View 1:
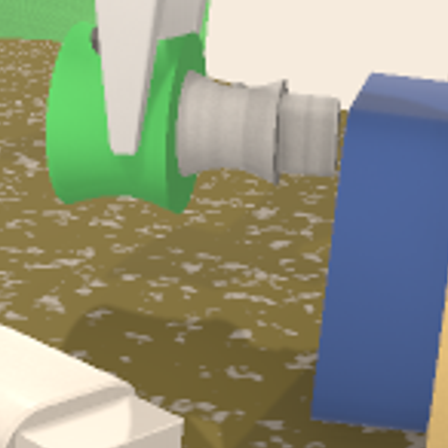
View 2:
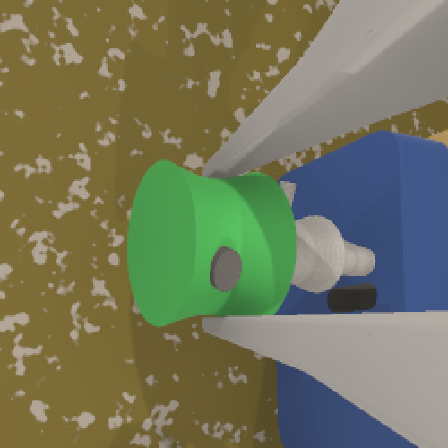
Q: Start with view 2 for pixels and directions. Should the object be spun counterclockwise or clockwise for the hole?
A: Counterclockwise
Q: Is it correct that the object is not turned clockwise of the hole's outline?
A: No
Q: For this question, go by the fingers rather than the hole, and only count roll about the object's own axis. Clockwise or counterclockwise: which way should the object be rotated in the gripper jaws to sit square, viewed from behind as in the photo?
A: Counterclockwise
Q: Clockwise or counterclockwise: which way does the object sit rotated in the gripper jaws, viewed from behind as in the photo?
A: Clockwise
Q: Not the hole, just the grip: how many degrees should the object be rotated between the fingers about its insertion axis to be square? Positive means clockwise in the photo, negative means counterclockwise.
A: -21°
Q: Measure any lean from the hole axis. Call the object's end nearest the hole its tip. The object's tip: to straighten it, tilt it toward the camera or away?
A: Away, by 2°.
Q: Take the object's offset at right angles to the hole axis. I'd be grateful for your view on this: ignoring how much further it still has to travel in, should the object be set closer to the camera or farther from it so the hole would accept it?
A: farther
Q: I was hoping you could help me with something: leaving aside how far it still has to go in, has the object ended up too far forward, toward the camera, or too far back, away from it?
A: forward
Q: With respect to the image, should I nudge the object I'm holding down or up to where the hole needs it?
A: down
